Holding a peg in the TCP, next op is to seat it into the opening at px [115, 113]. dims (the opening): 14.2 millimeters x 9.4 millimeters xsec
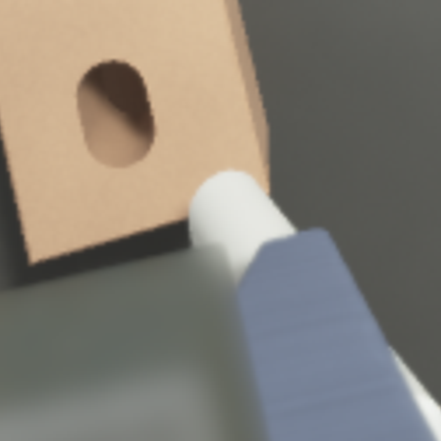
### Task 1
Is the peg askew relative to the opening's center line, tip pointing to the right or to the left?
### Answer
left
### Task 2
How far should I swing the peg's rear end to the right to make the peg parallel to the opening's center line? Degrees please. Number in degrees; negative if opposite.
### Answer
-20.5
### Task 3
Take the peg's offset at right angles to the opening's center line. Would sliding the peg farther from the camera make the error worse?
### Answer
Yes
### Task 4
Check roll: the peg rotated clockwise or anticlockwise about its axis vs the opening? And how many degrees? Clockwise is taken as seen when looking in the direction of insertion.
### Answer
clockwise, 1.3°
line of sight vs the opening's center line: 21.4°
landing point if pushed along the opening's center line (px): [230, 170]
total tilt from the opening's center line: 20.6°
